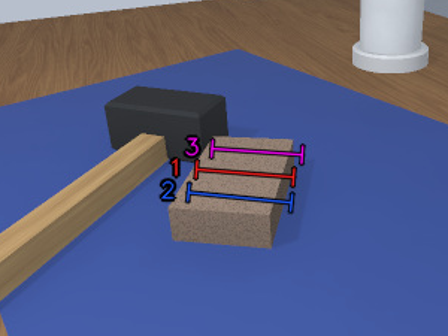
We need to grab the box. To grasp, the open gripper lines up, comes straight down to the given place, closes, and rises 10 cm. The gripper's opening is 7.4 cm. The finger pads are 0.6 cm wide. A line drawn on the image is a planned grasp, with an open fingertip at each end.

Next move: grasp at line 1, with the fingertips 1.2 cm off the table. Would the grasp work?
Yes.
